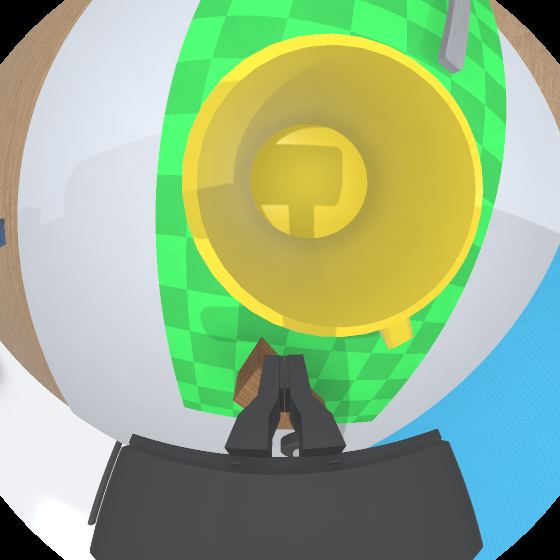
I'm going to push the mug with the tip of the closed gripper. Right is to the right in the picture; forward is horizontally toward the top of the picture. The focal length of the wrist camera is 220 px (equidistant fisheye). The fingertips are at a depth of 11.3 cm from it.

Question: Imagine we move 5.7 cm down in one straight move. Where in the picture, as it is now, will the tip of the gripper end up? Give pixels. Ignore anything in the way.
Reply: (283, 310)

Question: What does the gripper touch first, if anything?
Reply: The mug

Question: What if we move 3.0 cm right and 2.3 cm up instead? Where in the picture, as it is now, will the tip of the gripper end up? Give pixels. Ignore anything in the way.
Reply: (346, 401)

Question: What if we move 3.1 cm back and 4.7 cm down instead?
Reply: (283, 348)
